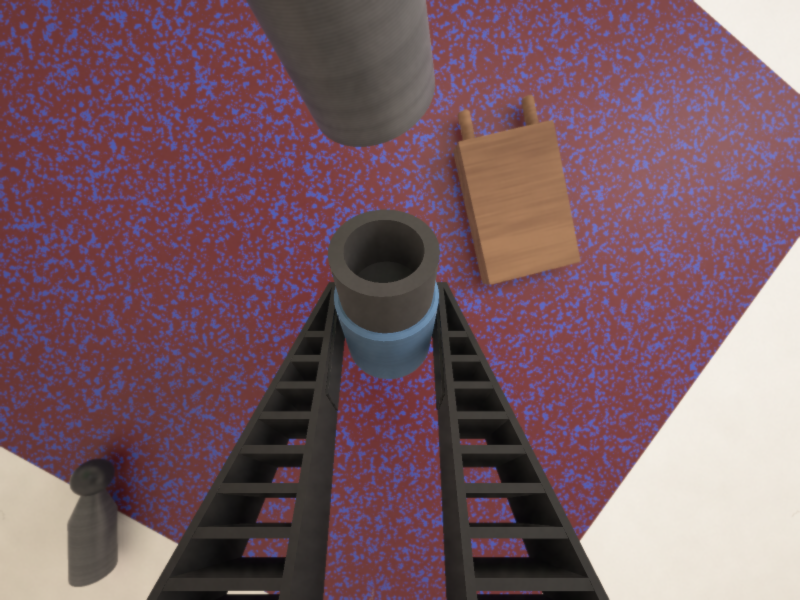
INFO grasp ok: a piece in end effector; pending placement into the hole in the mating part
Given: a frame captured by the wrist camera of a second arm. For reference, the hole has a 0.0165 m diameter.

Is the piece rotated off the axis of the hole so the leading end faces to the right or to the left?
Right
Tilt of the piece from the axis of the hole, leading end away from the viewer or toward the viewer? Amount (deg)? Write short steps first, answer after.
If it were straight, the piece would be seen about 63° from end-on
It's seen about 50° from end-on
Its back end leans 63 - 50 = 13° toward the viewer, so its leading end points away from the viewer
So: 13 degrees away
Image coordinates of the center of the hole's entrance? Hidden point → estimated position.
(383,249)
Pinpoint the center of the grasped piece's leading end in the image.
(373,97)
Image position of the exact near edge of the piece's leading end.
(379,144)
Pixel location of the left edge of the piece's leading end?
(318,110)
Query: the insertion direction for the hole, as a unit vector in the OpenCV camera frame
[0.00, 0.52, 0.85]
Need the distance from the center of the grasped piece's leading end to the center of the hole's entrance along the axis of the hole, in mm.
29.9
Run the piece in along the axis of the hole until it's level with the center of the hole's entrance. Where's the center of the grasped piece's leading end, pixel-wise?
(382,249)
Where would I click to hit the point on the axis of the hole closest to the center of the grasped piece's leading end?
(374,96)
